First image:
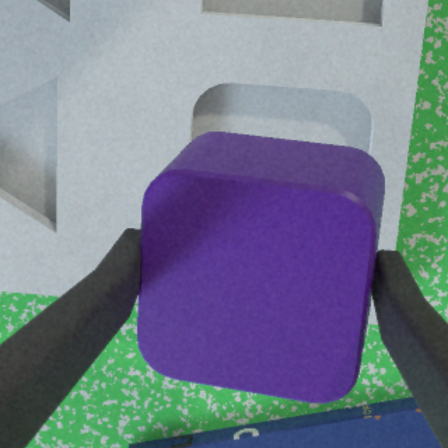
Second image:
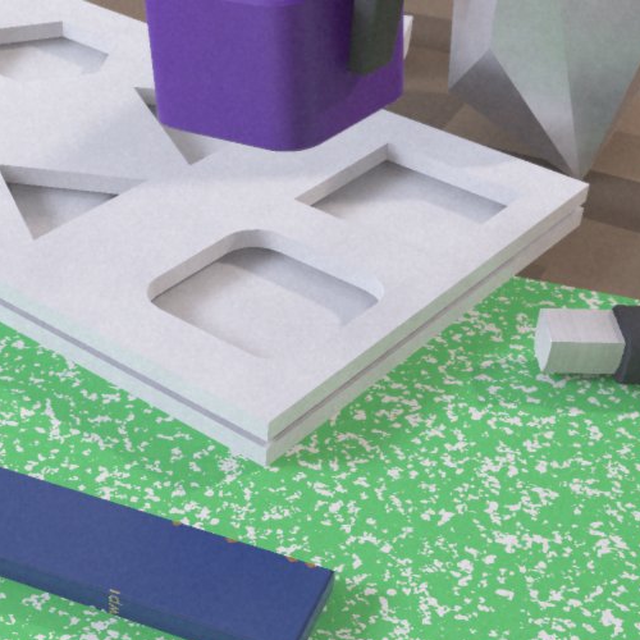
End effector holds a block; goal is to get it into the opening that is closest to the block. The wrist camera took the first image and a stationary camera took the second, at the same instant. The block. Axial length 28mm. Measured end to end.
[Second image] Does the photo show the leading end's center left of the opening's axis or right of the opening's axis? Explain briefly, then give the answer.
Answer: Leading end at (280, 107), opening at (265, 290)
Gap along the axis ≈ 44.1 mm
Pushed straight in, it lands at (269, 289)
Its miss has a component of 3.4 px right
Scale that way ≈ 4.38 px/mm
Offset = 3.4 / 4.38 = 0.8 mm
Final answer: right
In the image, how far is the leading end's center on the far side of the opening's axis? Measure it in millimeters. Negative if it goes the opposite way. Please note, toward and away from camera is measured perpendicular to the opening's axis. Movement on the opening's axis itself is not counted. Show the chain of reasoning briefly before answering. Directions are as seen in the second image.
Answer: The second image: leading end at (280, 107), opening at (265, 290)
The first image: leading end at (276, 235), opening at (277, 174)
Let g be the gap along the axis, d the offset away from the second image's camera, and s the offset to the right in the second image
s ≈ 0.8 mm
In the second image it looks 37.4 mm out along the axis: 0.84 g + 0.54 d = 37.4
In the first image it looks 12.1 mm out along the axis: 0.29 g - 0.79 d - 0.54 s = 12.1
Solving: g = 44.3 mm, d = 0.4 mm
Final answer: 0.4
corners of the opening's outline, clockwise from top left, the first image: (193, 79), (377, 93), (357, 265), (183, 250)
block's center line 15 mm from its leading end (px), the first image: (263, 262)
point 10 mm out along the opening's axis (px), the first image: (276, 187)
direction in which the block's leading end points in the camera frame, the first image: [0.23, -0.30, 0.93]
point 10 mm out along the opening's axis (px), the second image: (268, 251)
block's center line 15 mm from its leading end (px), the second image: (276, 34)
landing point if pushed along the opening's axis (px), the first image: (279, 171)
